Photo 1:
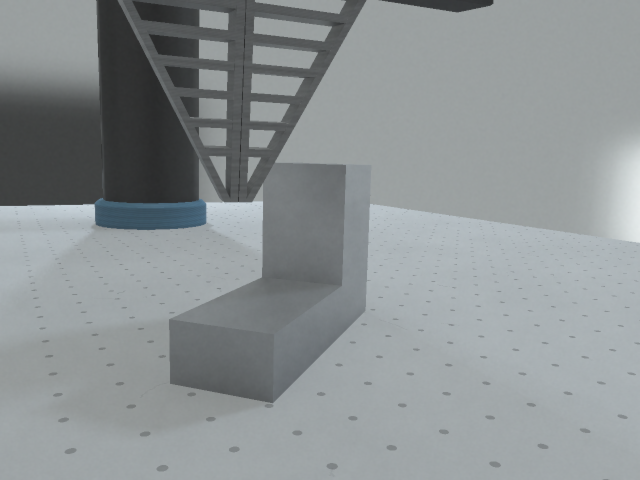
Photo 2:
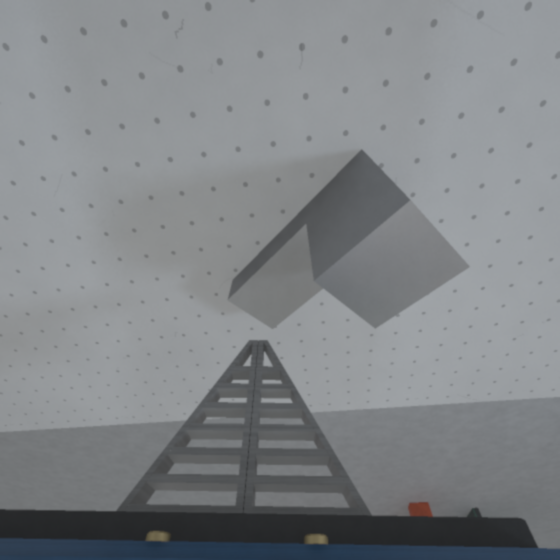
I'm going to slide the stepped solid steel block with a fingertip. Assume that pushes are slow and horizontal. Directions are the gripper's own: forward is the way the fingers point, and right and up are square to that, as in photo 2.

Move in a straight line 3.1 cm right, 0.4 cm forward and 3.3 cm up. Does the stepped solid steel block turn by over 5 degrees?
No
